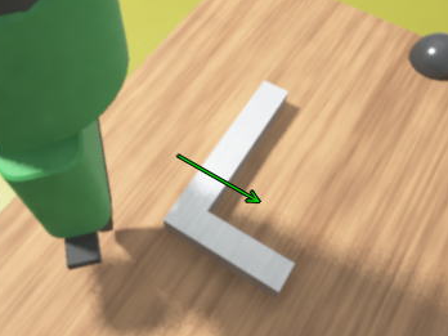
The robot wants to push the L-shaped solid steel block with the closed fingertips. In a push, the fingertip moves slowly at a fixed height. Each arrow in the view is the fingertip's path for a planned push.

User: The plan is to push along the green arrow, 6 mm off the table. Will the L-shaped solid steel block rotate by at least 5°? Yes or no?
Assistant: No
